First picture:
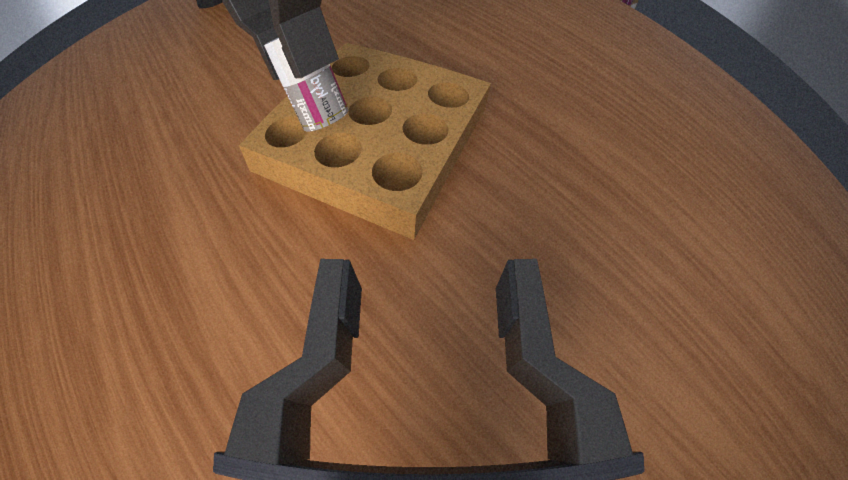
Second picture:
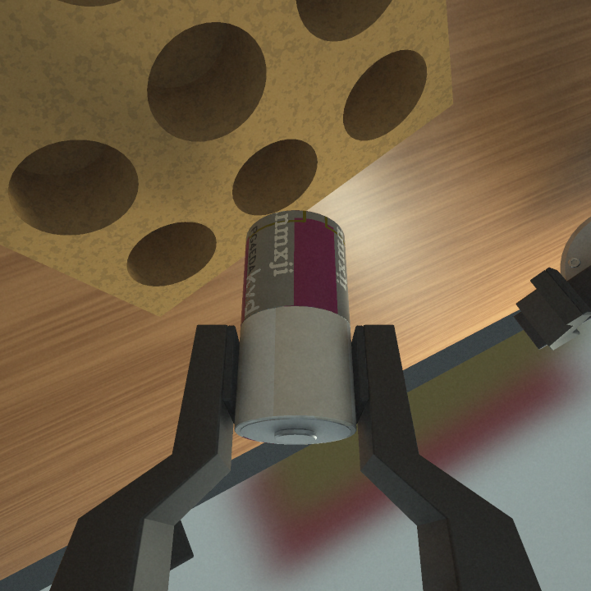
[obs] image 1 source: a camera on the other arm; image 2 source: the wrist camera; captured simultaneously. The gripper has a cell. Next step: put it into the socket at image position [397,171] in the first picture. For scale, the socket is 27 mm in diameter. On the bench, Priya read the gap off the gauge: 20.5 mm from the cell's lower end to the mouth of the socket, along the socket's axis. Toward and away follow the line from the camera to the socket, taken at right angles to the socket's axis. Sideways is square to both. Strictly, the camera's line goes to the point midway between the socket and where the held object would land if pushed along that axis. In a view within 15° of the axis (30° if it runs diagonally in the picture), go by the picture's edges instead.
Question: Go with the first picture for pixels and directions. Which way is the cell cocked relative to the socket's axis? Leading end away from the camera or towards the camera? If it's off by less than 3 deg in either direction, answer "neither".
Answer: Towards
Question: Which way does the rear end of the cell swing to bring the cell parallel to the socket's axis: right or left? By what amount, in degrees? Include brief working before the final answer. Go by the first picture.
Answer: Leading end at [326, 119]
20 mm back along its center line: [311, 85]
If it were straight, that would be at [321, 89]
The difference has a component of 11.3 px left
At about 1.99 px/mm, that's 11.3 / 1.99 = 5.7 mm
Its rear end leans asin(5.7 / 20) = 17° that way, so its leading end points right
So: 17 deg right
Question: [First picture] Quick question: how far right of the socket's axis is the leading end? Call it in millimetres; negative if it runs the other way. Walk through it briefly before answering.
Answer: Leading end at [326, 119], socket at [397, 171]
Gap along the axis ≈ 20.5 mm
Pushed straight in, it lands at [330, 146]
Its miss has a component of 63.7 px left
Scale that way ≈ 1.83 px/mm
Offset = 63.7 / 1.83 = 34.8 mm
So: -34.8
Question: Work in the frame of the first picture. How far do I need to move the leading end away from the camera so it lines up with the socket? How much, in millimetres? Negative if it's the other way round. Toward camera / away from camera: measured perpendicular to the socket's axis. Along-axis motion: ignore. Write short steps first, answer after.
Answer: The first picture: leading end at [326, 119], socket at [397, 171]
The second picture: leading end at [295, 240], socket at [385, 98]
Let g be the gap along the axis, d the offset away from the first picture's camera, and s the offset to the right in the first picture
s ≈ -34.8 mm
In the first picture it looks 27.7 mm out along the axis: 0.65 g + 0.75 d + 0.1 s = 27.7
In the second picture it looks 7.6 mm out along the axis: 0.79 g - 0.59 d - 0.16 s = 7.6
Solving: g = 20.4 mm, d = 23.9 mm
So: -23.9
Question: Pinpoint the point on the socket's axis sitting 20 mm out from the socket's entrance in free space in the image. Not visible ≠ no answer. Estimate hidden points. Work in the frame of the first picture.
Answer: [397, 144]
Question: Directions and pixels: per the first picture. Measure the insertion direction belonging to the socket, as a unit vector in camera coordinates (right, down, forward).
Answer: [-0.07, 0.52, 0.85]
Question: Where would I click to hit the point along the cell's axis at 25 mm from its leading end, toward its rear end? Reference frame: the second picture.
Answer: [295, 326]
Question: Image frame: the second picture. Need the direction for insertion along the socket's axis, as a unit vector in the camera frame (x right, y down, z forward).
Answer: [-0.47, -0.76, 0.45]
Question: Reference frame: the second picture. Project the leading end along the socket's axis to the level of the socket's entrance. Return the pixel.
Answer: [261, 189]
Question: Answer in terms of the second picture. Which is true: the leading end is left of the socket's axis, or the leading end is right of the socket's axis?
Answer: Left
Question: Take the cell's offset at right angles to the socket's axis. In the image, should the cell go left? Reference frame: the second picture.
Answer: No
